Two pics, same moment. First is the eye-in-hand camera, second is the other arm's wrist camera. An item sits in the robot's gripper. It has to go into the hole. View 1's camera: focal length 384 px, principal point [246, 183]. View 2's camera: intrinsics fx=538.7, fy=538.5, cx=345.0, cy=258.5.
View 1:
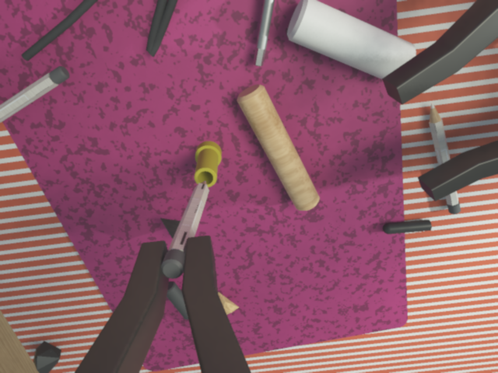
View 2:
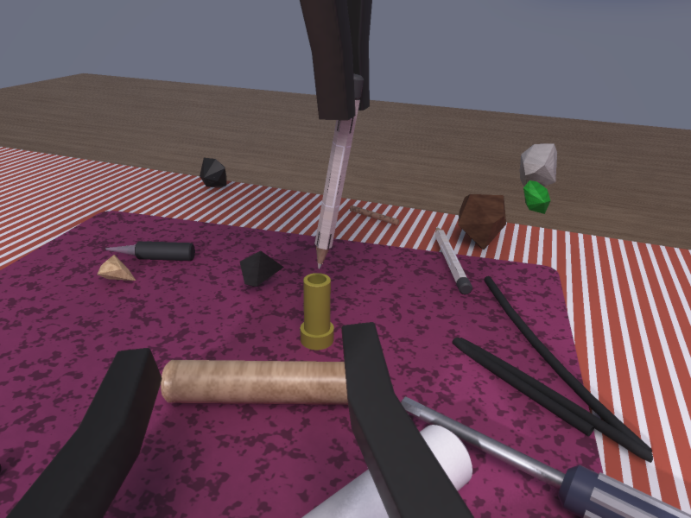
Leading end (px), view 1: [204, 181]
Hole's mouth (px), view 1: [205, 178]
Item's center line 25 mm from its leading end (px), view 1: [198, 197]
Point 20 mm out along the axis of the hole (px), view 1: [203, 194]
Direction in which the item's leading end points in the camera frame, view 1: [0.03, -0.36, 0.93]
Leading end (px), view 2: [319, 268]
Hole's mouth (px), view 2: [317, 279]
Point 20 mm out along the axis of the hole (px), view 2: [317, 243]
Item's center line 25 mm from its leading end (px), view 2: [327, 223]
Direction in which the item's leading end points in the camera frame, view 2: [-0.18, 0.87, 0.46]
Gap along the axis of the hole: 6.6 mm
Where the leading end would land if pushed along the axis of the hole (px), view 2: [319, 279]
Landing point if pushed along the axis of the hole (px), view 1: [205, 176]
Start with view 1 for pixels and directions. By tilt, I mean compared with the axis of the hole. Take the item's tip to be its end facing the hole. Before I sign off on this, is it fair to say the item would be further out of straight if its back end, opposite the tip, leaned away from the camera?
No
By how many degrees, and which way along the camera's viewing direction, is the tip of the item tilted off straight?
8° away from the camera
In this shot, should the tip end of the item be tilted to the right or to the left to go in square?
It should be tilted to the left.
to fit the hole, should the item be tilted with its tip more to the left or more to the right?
left
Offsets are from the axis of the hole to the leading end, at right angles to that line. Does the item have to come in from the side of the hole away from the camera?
No
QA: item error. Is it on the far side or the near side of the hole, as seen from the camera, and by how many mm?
Near side, 1.2 mm
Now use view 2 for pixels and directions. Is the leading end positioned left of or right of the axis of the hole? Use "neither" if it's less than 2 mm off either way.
neither
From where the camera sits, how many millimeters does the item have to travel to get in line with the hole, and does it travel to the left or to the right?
1.0 mm, to the left
